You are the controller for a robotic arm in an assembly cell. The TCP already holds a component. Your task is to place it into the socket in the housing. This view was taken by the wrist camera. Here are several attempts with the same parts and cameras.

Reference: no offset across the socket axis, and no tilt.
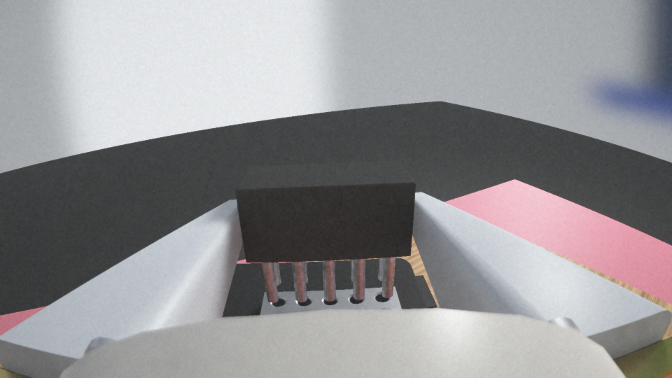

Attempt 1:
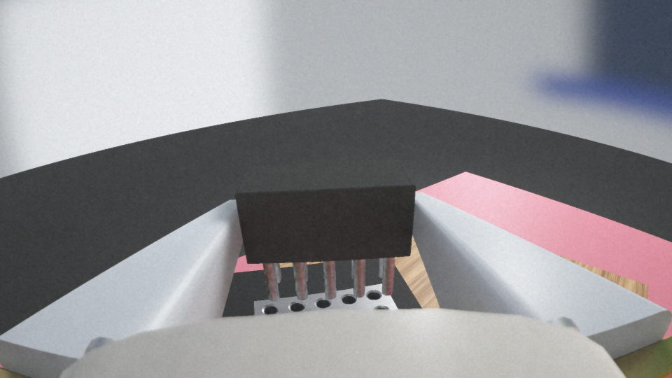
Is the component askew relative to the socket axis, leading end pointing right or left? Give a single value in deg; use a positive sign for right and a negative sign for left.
0
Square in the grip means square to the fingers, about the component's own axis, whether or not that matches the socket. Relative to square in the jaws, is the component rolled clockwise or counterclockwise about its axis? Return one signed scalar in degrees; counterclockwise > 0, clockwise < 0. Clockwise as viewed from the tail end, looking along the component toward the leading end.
0
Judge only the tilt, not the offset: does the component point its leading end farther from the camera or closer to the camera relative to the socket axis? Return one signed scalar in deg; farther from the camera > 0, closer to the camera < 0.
3
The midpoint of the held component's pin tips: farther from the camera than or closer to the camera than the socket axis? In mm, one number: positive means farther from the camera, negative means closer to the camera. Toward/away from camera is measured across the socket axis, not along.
3
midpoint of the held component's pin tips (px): [330, 286]
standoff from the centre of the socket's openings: 7 mm

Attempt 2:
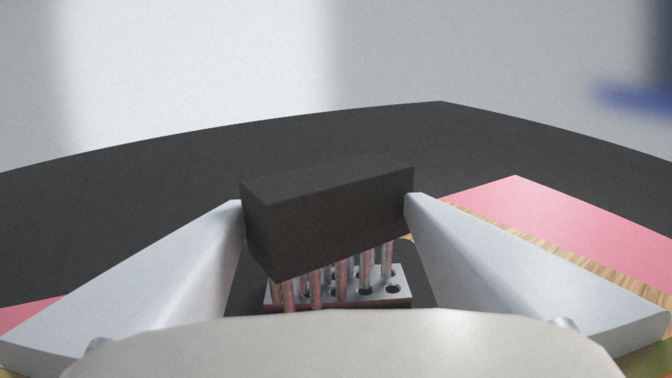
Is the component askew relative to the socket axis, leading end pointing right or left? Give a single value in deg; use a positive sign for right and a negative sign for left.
0
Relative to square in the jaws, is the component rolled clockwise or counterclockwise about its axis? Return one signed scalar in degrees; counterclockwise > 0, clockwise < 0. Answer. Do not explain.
31
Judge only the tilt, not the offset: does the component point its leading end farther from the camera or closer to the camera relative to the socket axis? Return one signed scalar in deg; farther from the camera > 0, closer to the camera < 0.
0
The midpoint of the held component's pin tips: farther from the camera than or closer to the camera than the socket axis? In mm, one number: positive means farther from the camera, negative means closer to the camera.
-4
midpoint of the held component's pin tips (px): [333, 289]
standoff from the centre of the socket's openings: 1 mm

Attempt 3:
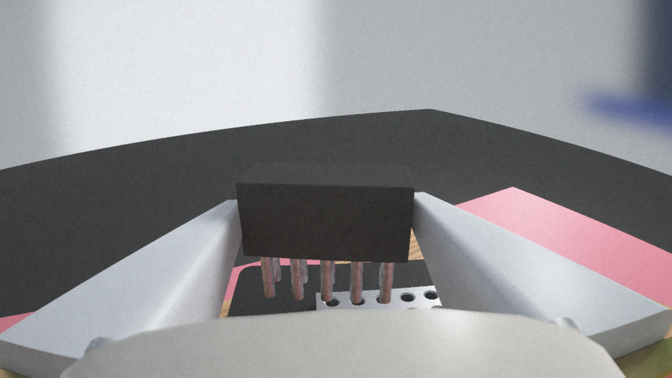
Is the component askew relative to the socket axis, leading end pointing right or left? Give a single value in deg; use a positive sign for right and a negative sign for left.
0
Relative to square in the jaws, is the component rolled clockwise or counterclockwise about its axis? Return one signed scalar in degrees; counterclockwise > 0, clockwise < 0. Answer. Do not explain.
-7
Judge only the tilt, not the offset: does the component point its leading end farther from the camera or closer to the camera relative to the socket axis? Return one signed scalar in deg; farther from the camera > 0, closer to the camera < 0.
0
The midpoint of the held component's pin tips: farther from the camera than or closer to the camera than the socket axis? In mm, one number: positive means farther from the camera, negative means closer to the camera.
-4
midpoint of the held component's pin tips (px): [328, 289]
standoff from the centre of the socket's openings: 9 mm

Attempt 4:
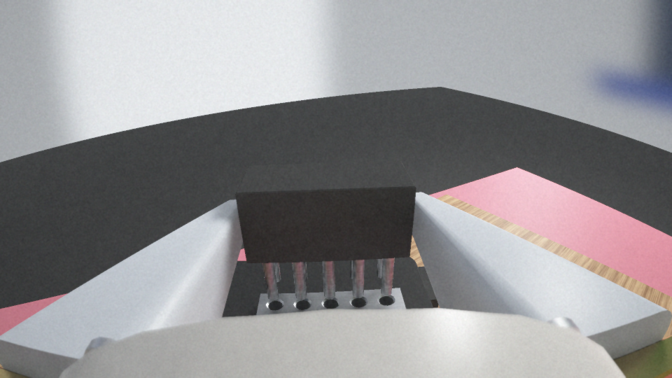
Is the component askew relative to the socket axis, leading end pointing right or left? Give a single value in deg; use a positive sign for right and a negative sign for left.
0
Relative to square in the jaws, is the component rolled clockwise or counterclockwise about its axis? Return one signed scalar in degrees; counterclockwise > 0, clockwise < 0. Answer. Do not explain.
0
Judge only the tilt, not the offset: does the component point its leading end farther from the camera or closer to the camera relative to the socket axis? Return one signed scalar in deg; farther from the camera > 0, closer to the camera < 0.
1
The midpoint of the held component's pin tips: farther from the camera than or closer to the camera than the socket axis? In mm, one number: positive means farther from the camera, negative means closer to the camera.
8
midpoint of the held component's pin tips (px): [329, 286]
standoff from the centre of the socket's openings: 3 mm

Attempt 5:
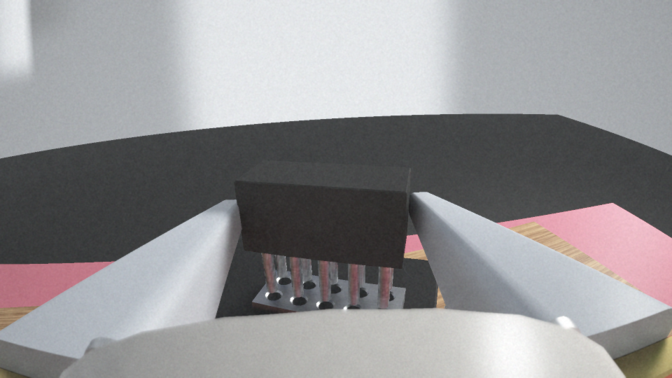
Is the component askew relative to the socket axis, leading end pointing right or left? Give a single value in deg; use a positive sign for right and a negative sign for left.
0
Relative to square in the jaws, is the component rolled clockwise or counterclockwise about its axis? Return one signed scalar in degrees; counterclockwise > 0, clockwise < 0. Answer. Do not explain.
-16
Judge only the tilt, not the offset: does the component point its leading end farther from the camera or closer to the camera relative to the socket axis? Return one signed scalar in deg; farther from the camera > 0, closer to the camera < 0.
0
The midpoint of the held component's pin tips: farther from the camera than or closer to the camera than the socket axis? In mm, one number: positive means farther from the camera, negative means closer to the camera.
0
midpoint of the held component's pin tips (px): [329, 289]
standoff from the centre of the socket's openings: 3 mm

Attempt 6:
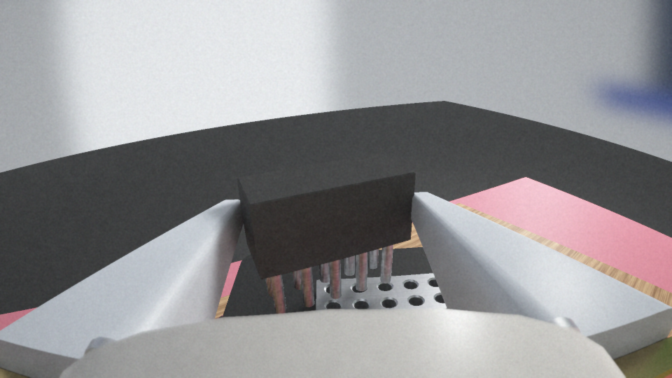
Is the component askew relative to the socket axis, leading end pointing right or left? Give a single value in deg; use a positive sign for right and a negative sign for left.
0
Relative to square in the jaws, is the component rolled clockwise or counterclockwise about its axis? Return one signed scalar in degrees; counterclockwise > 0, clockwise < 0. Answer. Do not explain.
21
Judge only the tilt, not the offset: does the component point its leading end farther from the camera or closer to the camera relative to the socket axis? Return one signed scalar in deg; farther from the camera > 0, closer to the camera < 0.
2
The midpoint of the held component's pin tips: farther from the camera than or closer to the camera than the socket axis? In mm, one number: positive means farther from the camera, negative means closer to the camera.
-1
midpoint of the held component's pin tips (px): [330, 287]
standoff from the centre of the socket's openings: 4 mm

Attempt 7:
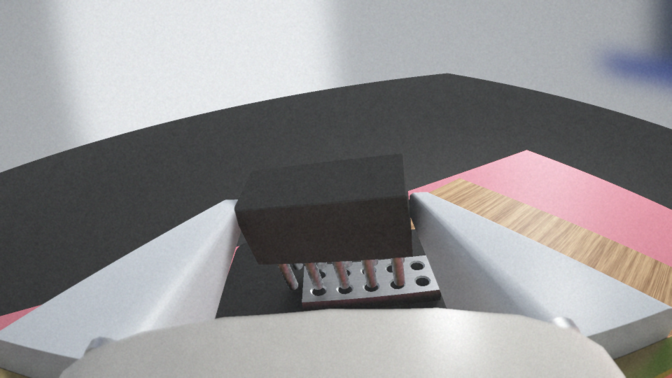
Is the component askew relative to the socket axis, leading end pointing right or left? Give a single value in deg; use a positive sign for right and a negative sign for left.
8
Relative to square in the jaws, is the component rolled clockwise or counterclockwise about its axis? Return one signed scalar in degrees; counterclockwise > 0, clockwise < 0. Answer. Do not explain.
-9
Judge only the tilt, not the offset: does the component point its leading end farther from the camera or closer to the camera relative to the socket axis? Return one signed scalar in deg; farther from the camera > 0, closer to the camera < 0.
11
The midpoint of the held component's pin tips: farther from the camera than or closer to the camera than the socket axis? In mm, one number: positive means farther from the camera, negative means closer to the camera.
-3
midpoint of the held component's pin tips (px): [346, 274]
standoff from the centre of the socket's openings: 4 mm
